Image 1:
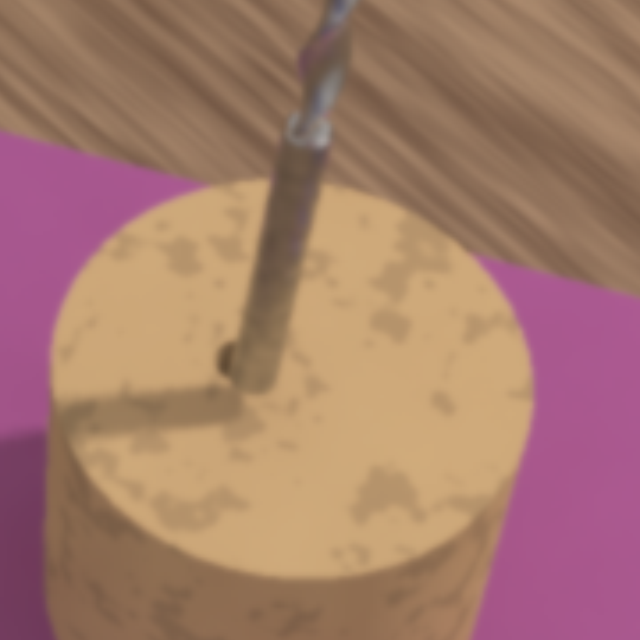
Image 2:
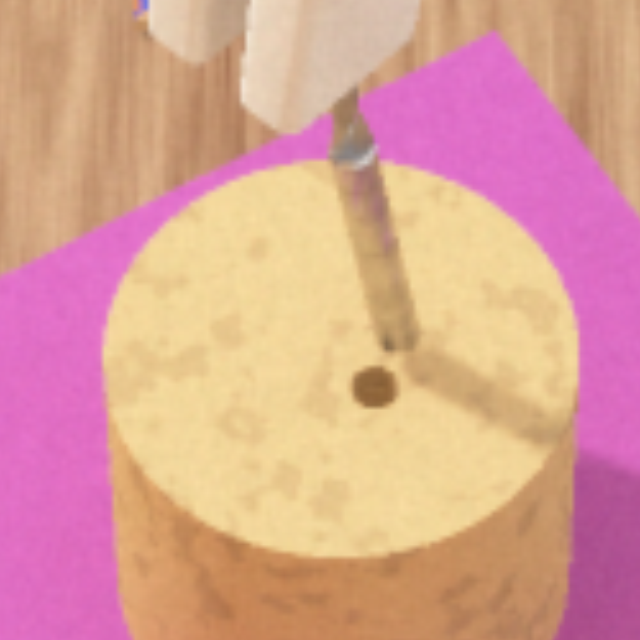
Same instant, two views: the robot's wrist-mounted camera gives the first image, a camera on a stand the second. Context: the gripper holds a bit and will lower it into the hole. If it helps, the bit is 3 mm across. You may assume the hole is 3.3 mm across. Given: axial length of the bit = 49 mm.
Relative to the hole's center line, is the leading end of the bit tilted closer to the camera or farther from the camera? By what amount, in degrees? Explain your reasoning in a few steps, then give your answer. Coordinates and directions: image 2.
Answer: Leading end at (398,336)
20 mm back along its center line: (355,166)
If it were straight, that would be at (399,153)
The difference has a component of 10.8 px closer to the camera
At about 13.25 px/mm, that's 10.8 / 13.25 = 0.8 mm
Its tail end leans asin(0.8 / 20) = 2° that way, so its leading end points farther from the camera
Answer: farther, 2°
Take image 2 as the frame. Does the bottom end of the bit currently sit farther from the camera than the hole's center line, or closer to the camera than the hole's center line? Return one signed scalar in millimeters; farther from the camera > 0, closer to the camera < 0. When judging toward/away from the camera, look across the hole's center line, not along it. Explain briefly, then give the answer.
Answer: Image 2: leading end at (398,336), hole at (375,387)
Image 1: leading end at (252,380), hole at (239,360)
Let g be the gap along the axis, d the offset away from image 2's camera, and s the offset to the right in image 2
s ≈ 1.5 mm
In image 2 it looks 3.3 mm out along the axis: 0.55 g + 0.83 d = 3.3
In image 1 it looks -1.1 mm out along the axis: 0.58 g - 0.54 d - 0.62 s = -1.1
Solving: g = 2.1 mm, d = 2.6 mm
Answer: +2.6
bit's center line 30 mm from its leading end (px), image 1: (332,22)
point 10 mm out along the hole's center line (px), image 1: (251,267)
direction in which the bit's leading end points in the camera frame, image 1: [-0.12, 0.72, 0.69]
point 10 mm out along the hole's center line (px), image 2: (375,299)
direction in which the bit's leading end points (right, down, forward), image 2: [0.12, 0.50, 0.86]
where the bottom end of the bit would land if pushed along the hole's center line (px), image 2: (398,354)
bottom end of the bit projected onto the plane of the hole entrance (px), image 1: (249,398)
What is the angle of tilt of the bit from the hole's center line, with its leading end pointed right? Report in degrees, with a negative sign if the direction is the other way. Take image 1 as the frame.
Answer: -3
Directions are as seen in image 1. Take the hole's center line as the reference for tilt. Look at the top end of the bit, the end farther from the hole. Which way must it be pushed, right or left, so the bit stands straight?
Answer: Left
